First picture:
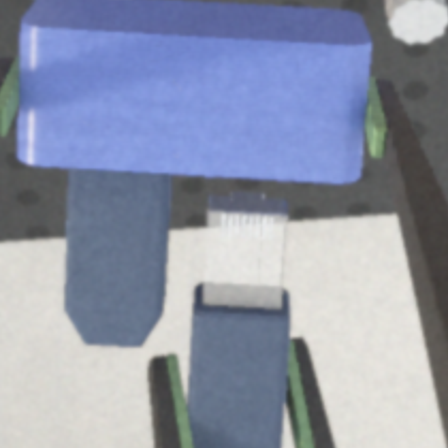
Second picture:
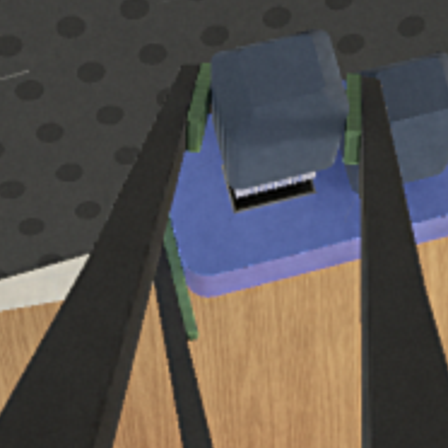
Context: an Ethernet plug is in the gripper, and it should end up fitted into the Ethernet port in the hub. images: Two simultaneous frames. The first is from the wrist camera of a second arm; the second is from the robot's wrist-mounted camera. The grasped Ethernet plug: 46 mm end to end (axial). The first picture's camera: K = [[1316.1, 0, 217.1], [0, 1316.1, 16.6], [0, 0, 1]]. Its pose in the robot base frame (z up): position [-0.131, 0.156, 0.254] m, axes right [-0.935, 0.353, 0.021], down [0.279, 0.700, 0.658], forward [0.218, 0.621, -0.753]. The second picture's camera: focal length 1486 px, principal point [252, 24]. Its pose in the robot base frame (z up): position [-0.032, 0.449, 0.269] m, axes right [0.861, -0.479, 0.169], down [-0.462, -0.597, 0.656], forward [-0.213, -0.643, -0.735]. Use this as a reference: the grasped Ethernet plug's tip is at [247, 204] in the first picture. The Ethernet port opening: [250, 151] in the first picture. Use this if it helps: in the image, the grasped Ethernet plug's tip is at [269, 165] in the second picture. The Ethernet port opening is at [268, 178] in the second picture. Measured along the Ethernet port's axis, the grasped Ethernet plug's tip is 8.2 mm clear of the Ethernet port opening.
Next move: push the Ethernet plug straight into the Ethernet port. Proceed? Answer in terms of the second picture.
Yes. It's lined up and straight, so slide it straight in.
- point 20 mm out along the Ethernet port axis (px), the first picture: [242, 278]
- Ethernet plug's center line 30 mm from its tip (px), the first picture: [236, 389]
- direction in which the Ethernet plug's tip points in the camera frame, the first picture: [0.06, -0.98, -0.21]
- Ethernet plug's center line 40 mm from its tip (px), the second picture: [279, 84]
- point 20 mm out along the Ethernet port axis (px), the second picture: [272, 144]
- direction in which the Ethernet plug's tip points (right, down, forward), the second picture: [-0.02, 0.33, 0.94]
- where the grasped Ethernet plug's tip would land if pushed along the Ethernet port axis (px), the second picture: [268, 179]
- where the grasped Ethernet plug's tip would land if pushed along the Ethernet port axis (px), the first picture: [251, 151]
